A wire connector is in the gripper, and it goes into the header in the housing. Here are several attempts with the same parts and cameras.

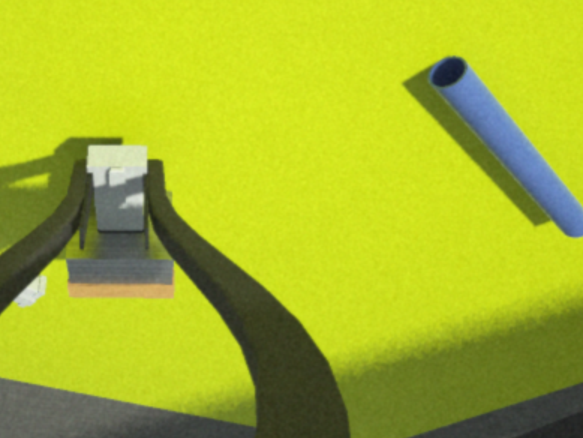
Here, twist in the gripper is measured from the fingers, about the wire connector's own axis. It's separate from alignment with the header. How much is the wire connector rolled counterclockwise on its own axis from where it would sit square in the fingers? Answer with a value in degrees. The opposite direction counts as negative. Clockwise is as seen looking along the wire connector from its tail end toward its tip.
-0.7

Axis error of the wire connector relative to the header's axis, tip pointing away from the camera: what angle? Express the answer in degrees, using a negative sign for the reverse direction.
0.0

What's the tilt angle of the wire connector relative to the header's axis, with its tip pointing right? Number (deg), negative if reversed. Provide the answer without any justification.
0.2

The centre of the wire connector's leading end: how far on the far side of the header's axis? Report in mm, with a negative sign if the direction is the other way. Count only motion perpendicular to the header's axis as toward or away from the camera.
0

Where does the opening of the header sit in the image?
[120, 223]

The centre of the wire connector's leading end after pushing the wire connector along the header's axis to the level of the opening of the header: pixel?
[120, 224]

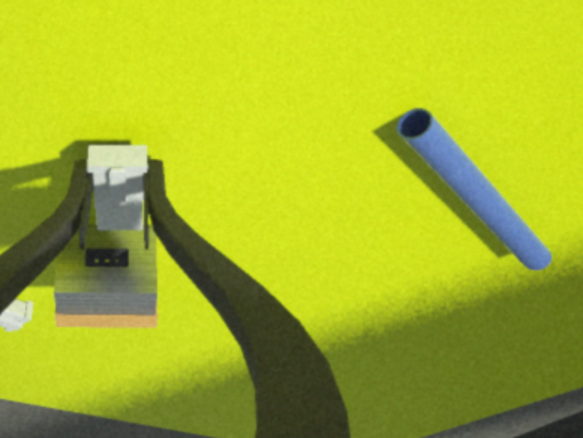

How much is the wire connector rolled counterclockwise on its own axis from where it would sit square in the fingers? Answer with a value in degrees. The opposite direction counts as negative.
0.0

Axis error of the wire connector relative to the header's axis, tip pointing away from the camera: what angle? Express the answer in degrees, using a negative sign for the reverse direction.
0.2

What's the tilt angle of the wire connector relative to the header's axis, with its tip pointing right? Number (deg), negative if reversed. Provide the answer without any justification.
1.4

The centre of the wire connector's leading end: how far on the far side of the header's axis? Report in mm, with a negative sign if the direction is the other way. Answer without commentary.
3

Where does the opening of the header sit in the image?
[106, 257]

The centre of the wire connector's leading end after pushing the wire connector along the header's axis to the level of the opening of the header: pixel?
[120, 247]
